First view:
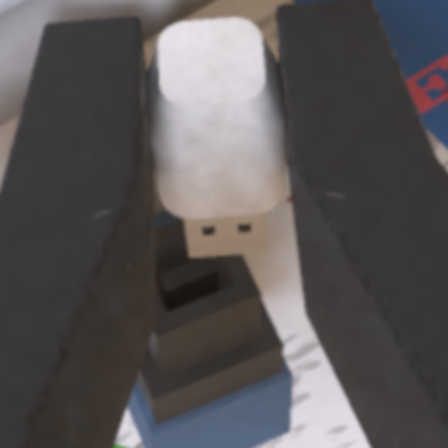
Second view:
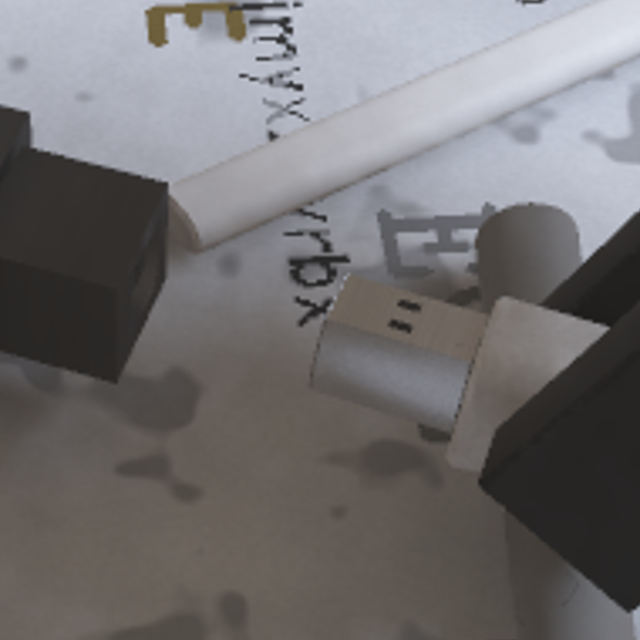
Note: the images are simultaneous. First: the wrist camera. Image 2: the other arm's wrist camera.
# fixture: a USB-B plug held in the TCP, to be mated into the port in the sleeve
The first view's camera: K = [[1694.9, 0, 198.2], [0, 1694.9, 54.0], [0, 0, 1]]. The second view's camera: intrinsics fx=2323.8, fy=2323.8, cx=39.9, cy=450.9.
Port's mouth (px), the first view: (188, 269)
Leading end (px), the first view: (226, 223)
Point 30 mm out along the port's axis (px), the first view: (177, 144)
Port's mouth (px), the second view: (142, 284)
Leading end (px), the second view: (325, 334)
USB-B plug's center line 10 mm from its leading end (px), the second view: (446, 371)
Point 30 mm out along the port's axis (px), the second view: (495, 378)
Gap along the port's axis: 16.5 mm
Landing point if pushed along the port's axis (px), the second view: (129, 281)
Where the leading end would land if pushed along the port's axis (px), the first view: (229, 286)
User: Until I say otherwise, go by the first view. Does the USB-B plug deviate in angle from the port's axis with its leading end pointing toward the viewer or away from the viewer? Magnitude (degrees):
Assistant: 3° toward
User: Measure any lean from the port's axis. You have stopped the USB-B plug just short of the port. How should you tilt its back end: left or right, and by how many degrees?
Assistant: Right, 2°
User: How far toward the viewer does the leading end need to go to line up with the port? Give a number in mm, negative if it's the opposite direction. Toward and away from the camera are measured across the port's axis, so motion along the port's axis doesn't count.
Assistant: -2.4
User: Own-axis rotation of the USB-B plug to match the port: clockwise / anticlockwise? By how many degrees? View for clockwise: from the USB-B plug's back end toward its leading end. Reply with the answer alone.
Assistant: 20° anticlockwise
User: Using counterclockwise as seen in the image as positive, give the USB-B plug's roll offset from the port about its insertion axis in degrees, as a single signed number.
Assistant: -20
